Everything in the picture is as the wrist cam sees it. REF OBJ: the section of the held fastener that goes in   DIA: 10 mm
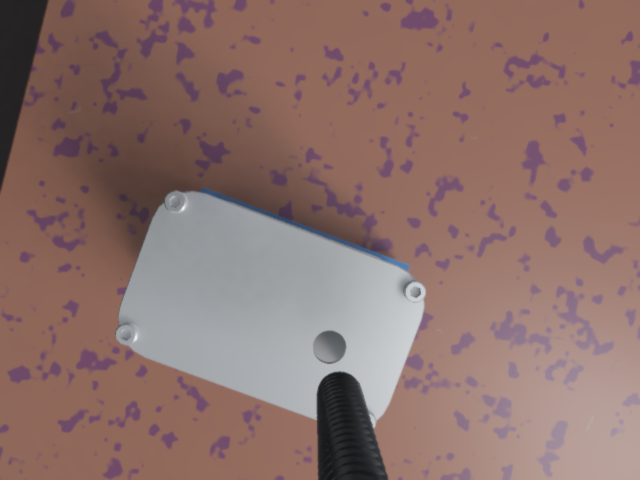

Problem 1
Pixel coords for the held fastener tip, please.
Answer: [339, 392]
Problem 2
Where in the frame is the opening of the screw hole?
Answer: [329, 347]
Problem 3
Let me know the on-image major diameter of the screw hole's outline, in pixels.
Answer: 34
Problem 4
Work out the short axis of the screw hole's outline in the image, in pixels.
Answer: 33
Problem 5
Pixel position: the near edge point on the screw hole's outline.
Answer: [327, 330]
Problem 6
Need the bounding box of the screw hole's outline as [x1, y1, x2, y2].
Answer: [312, 330, 346, 363]
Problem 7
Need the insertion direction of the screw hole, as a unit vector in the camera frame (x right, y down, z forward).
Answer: [-0.02, -0.02, 1.00]
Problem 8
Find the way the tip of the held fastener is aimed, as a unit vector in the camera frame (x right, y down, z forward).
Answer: [-0.02, -0.02, 1.00]
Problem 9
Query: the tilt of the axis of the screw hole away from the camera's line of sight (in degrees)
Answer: 16
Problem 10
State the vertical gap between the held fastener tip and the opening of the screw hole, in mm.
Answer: 36.4
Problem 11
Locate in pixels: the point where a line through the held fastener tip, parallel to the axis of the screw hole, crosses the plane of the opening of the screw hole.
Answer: [331, 345]
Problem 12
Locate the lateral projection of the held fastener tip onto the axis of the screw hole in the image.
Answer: [336, 395]
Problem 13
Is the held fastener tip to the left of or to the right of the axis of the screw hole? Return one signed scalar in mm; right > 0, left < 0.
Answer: 0.7
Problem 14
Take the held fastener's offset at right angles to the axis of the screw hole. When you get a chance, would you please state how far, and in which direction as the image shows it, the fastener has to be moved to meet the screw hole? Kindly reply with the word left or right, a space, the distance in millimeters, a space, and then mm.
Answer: left 0.7 mm
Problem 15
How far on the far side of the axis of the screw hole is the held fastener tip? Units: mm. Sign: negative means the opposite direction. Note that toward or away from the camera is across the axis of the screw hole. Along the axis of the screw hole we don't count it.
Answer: -0.4
